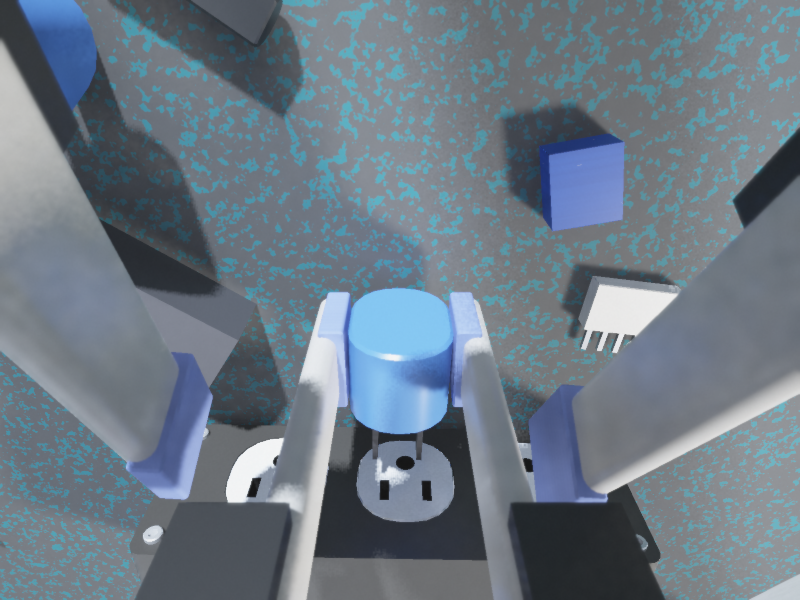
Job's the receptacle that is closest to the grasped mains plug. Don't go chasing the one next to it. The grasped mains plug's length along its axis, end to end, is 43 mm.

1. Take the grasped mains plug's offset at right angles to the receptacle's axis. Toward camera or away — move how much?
3.4 mm toward the camera.
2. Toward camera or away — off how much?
3.4 mm away from the camera.
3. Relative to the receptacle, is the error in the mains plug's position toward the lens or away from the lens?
Away from the lens
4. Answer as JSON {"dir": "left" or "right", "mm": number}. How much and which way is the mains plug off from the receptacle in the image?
{"dir": "left", "mm": 3.0}
